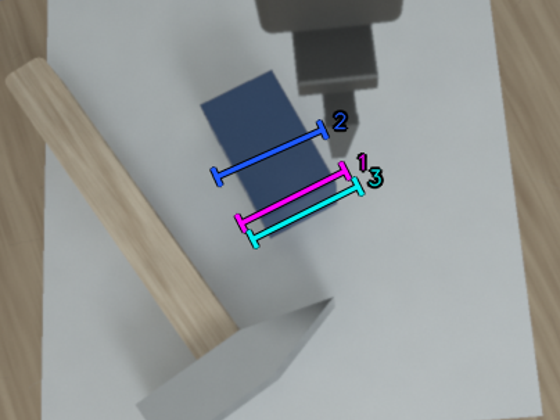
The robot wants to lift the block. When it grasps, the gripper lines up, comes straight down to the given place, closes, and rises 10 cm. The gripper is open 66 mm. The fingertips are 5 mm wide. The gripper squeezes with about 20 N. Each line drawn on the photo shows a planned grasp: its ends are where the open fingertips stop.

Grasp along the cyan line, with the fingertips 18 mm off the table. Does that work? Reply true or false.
false
